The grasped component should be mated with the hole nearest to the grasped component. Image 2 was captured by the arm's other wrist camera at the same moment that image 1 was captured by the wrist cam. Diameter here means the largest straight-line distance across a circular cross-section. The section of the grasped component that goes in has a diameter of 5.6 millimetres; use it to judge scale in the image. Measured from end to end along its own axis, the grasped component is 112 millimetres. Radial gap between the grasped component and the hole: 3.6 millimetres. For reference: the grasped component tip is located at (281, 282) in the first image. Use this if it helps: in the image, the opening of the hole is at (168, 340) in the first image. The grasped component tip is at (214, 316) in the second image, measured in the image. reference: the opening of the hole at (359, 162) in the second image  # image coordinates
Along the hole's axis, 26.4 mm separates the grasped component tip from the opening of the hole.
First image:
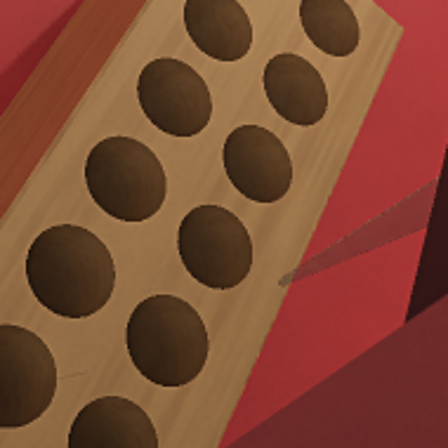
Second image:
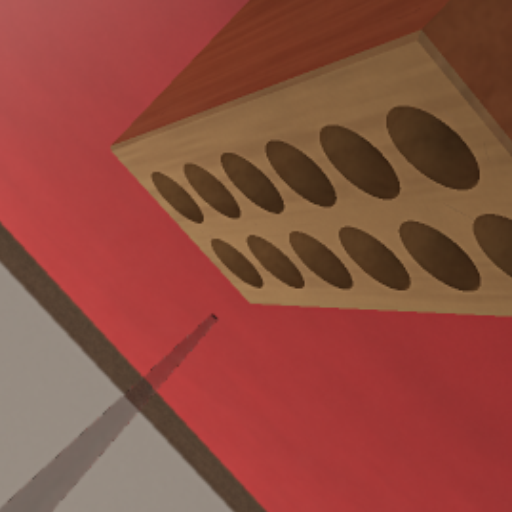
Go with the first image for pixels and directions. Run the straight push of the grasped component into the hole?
Yes. It's lined up and straight, so guide it straight in.
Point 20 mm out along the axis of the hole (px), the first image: (255, 294)
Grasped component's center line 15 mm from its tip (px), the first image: (356, 243)
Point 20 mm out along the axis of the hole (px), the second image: (246, 278)
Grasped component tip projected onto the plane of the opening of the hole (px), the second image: (363, 163)
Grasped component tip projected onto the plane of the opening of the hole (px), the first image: (164, 343)

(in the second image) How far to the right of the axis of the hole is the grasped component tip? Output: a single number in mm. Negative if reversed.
0

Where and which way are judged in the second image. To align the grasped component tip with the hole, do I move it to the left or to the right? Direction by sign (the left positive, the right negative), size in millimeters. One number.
0
